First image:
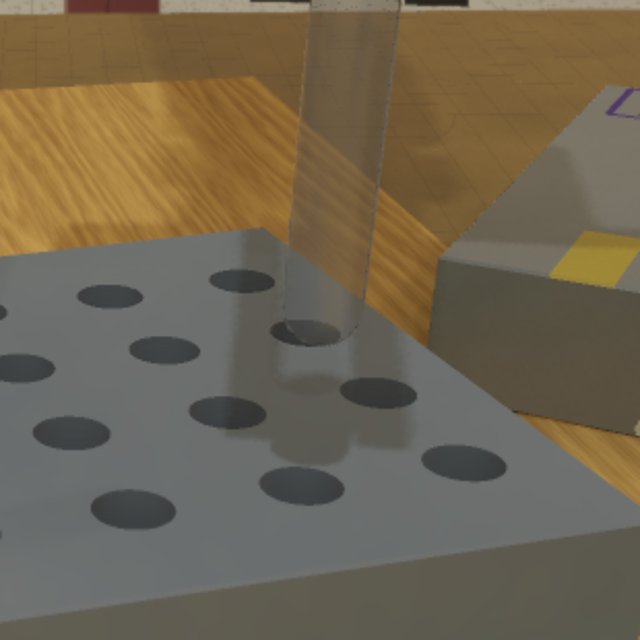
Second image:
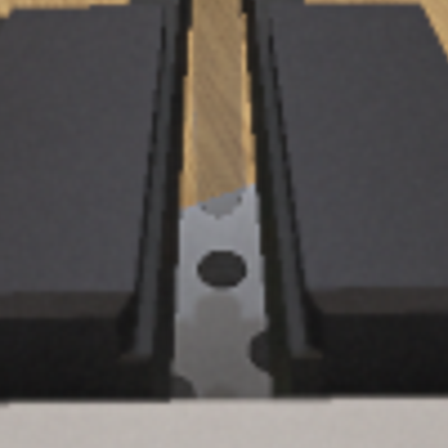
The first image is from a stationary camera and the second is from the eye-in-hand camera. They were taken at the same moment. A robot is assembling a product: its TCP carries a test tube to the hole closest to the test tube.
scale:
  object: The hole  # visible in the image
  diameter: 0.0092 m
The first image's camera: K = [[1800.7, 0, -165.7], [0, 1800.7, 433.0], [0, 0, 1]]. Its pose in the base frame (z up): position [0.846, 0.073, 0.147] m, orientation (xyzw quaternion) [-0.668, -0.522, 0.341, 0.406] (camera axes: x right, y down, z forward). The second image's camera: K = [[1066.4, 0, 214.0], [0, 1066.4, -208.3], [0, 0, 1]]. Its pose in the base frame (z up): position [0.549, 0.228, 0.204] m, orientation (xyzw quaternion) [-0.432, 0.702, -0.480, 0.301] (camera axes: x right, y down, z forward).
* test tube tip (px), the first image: x=319, y=339
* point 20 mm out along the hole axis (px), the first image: x=317, y=318
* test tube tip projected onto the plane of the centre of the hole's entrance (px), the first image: x=306, y=472
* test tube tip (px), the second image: x=219, y=211
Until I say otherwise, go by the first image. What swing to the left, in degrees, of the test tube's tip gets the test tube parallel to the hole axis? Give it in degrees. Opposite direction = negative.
-1
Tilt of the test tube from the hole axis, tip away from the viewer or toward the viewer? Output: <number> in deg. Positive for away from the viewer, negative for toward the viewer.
10
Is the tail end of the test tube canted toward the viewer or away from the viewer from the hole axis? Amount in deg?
10 degrees toward
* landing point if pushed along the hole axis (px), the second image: x=219, y=283
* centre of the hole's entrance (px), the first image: x=301, y=485
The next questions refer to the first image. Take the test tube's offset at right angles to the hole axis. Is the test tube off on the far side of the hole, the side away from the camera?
Yes
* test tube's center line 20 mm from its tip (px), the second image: x=217, y=106
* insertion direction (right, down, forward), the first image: [0.03, 0.90, 0.44]
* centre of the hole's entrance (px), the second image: x=222, y=269
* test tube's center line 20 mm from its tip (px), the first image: x=336, y=174
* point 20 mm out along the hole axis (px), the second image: x=221, y=181
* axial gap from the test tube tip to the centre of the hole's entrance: 1.63 cm
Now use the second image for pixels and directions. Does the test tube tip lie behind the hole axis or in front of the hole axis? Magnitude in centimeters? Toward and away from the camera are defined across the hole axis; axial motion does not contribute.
0.33 cm in front
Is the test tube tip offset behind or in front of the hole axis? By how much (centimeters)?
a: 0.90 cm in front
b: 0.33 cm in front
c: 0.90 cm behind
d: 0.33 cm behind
b
